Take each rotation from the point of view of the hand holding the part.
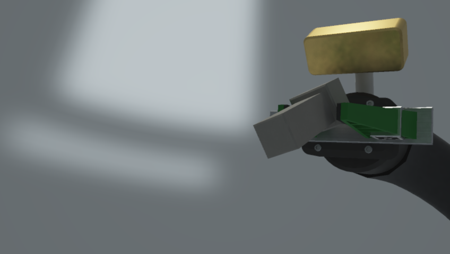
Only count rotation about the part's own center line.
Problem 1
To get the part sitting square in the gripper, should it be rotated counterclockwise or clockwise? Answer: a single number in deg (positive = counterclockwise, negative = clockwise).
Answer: 19
